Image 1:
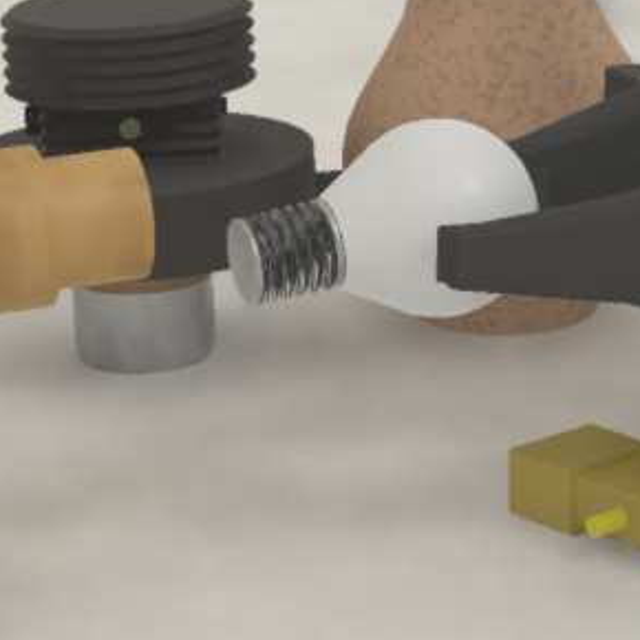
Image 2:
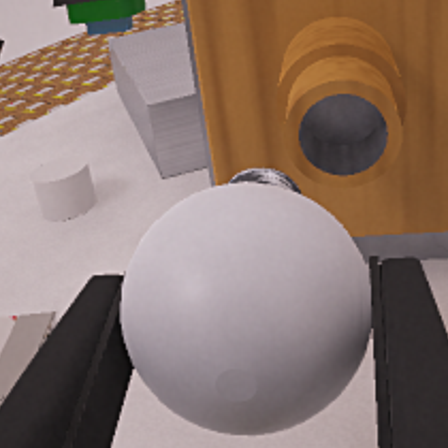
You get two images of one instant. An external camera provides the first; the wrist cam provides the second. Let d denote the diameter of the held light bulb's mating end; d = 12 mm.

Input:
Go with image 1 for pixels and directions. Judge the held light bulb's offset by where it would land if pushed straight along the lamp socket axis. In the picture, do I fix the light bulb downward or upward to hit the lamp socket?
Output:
Fix it upward in the picture.

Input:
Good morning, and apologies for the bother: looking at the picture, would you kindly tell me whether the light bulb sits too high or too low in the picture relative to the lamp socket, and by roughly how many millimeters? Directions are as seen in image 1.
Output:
Too low, by 8 mm

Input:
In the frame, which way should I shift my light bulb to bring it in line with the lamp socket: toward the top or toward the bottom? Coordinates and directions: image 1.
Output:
top

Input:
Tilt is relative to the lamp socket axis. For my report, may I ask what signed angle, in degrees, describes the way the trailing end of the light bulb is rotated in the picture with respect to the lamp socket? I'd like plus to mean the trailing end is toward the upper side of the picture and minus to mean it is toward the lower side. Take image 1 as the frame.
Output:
+5°

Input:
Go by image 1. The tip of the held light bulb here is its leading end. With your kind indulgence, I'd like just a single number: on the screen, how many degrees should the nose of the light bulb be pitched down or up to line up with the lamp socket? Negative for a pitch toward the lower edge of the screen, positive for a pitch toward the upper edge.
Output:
+5°

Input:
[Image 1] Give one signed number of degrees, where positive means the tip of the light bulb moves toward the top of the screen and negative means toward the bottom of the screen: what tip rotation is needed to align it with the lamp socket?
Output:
5

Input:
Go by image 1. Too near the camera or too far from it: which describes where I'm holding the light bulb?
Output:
Too near the camera.
